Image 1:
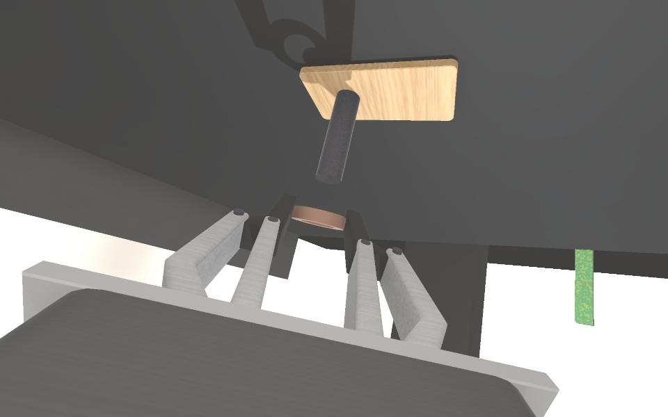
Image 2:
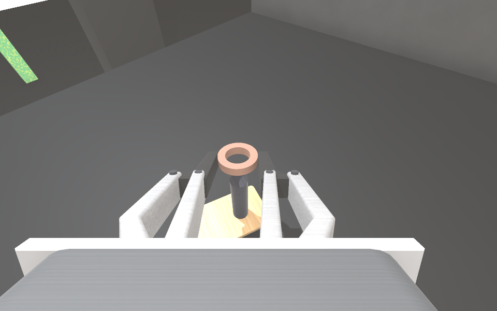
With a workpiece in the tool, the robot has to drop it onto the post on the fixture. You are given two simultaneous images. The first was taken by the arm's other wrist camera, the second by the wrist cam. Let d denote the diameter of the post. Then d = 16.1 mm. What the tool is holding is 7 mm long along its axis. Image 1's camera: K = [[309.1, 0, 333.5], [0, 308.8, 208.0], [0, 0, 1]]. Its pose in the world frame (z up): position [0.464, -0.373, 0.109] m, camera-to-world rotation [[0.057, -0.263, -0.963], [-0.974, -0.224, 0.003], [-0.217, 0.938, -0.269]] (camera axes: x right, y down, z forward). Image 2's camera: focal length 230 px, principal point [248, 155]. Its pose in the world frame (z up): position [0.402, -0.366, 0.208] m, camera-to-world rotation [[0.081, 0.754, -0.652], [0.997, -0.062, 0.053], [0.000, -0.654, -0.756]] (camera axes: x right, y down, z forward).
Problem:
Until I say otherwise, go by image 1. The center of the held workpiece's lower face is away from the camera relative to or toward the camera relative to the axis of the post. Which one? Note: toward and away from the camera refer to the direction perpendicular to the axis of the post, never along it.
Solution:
Away

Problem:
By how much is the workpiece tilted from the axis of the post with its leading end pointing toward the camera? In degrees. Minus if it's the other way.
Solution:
+9

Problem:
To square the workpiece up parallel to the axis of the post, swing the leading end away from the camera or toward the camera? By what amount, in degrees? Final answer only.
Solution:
Away, 9 deg
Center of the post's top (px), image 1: [328, 179]
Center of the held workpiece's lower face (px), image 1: [320, 212]
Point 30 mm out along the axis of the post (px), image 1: [316, 226]
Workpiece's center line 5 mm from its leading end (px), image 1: [318, 220]
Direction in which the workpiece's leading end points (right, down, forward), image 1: [0.23, -0.97, 0.12]
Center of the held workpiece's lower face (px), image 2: [238, 161]
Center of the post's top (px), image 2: [238, 179]
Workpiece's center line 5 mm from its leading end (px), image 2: [237, 157]
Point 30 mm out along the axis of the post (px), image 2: [237, 157]
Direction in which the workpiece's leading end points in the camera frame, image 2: [0.01, 0.76, 0.65]
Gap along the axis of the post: 21 mm
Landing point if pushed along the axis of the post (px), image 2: [238, 176]
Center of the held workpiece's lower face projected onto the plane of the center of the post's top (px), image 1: [327, 181]
